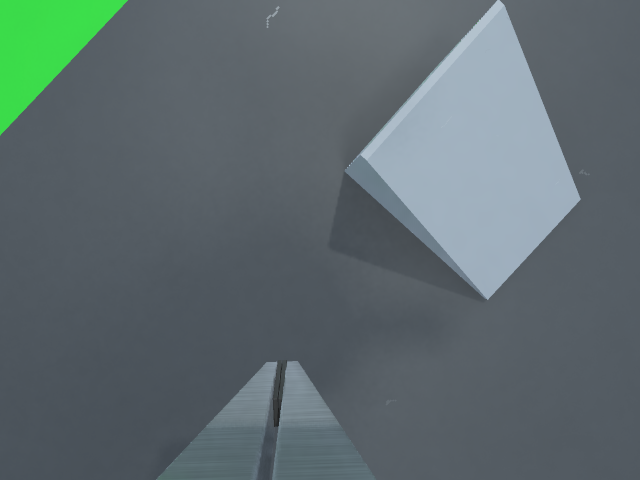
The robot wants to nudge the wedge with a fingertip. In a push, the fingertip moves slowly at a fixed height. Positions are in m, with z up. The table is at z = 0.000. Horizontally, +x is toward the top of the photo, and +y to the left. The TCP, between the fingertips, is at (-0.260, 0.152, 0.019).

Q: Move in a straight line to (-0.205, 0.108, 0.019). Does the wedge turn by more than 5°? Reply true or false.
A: false

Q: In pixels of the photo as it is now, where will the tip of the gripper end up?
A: (422, 201)

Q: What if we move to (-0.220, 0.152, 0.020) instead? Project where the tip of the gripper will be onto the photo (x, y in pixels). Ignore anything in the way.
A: (281, 251)
